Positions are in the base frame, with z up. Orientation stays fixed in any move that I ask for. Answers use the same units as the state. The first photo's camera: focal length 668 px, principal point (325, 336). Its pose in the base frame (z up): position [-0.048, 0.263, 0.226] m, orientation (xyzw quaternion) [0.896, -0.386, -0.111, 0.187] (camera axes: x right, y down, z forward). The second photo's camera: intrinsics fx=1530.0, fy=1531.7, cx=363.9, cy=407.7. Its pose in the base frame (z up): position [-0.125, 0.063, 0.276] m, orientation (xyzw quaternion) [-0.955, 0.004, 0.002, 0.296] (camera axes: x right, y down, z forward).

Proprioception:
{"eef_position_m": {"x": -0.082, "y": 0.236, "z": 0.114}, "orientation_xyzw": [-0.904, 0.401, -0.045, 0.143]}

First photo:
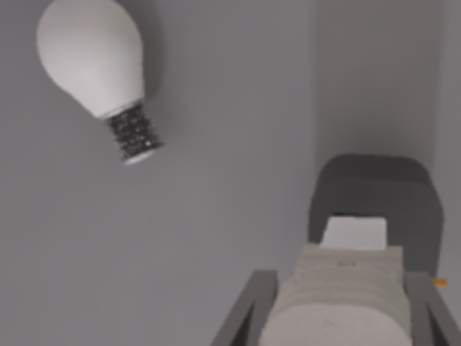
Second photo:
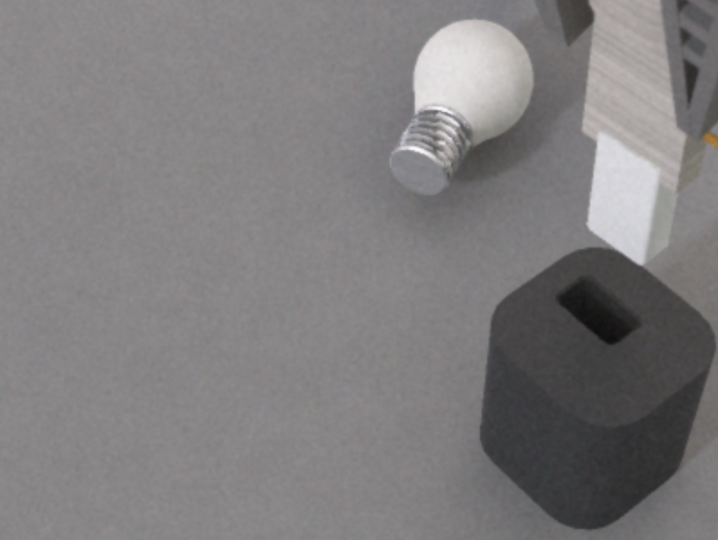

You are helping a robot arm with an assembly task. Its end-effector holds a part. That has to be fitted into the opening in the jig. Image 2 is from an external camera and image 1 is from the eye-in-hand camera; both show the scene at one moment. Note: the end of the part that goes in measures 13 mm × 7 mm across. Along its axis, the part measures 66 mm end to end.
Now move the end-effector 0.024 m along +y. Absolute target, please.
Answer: {"x": -0.082, "y": 0.260, "z": 0.114}
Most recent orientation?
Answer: [-0.904, 0.401, -0.045, 0.143]
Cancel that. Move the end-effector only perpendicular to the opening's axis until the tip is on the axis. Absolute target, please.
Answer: {"x": -0.085, "y": 0.233, "z": 0.114}
